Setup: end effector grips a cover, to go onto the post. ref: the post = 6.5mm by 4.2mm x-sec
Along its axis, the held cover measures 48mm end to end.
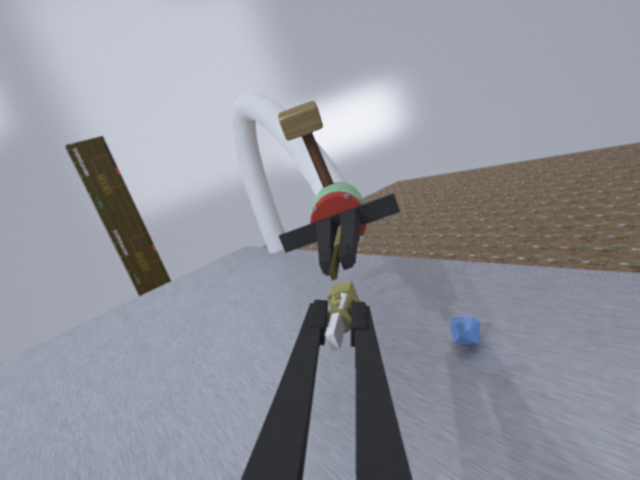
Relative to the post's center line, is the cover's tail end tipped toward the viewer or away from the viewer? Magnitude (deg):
away, 3 degrees

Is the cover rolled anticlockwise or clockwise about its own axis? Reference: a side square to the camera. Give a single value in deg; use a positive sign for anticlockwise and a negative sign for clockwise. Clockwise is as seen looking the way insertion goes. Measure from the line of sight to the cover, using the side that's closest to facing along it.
+34

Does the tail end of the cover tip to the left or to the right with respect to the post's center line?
left

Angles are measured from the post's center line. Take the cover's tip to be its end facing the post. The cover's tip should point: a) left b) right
a

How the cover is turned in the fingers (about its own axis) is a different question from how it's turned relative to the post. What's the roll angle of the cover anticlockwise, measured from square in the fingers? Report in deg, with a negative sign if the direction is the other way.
+22
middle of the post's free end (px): (333, 275)
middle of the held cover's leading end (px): (345, 294)
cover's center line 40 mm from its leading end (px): (335, 333)
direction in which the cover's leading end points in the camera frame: [0.19, -0.32, 0.93]
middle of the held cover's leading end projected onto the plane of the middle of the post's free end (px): (347, 277)
